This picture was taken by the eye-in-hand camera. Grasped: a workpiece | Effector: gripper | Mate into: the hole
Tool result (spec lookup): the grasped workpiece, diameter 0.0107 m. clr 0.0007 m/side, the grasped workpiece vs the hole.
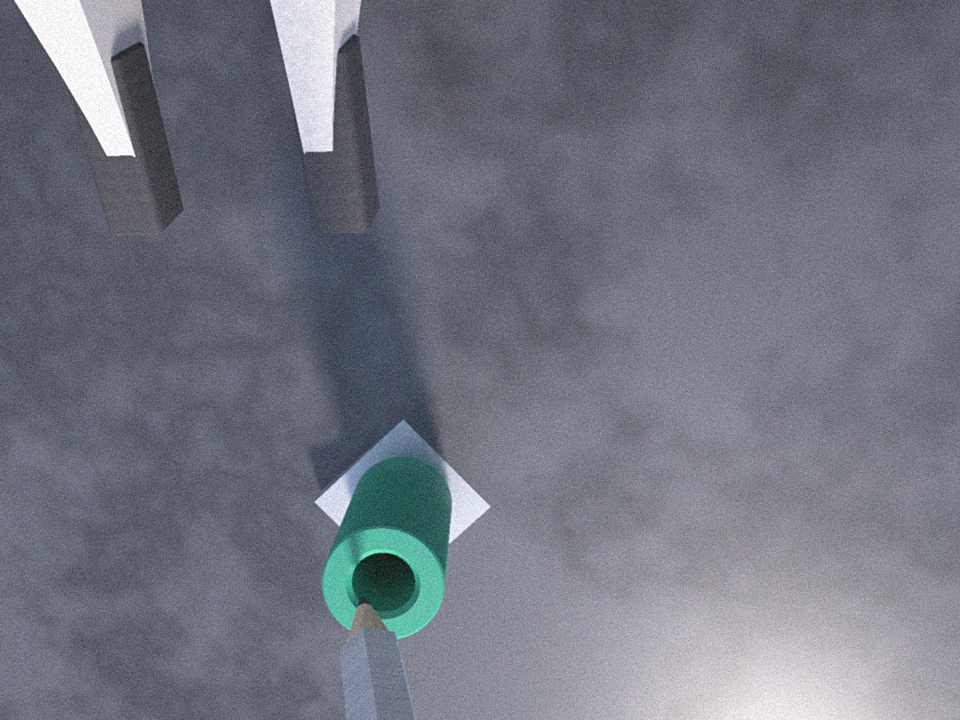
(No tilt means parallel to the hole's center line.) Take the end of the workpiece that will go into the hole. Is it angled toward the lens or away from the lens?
Away from the lens

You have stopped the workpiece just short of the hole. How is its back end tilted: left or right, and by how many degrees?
Right, 10.8°

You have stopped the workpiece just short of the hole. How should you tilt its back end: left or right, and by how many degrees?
Left, 10.8°

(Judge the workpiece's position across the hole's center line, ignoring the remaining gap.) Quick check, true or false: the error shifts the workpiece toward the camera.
False

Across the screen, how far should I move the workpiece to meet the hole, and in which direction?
3.0 mm to the right
